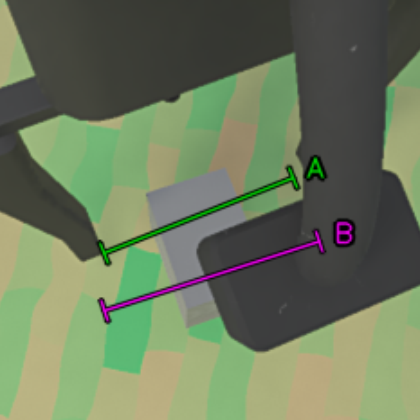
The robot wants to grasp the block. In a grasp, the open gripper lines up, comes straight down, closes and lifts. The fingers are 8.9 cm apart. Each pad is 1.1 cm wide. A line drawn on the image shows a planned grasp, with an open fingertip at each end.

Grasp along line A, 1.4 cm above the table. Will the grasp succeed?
Yes
